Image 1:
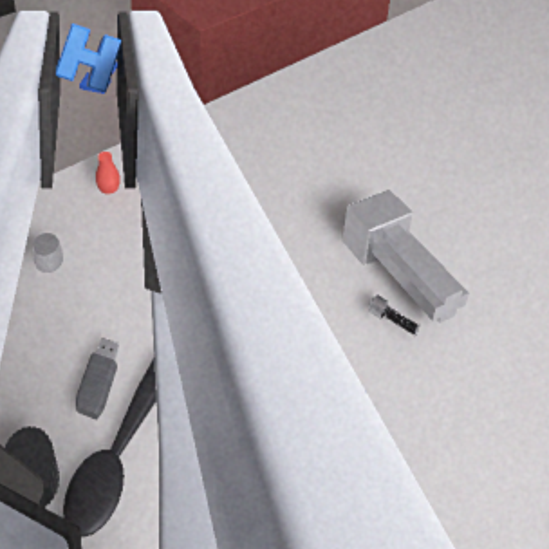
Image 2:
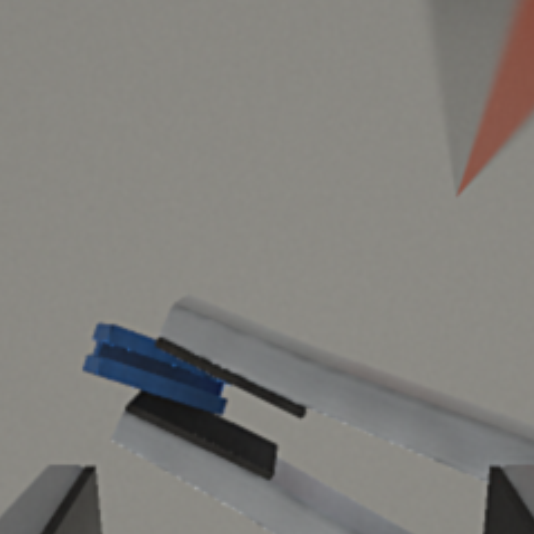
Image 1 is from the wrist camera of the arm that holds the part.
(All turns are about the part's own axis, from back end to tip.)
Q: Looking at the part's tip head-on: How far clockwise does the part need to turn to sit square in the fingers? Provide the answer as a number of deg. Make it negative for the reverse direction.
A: 18.9
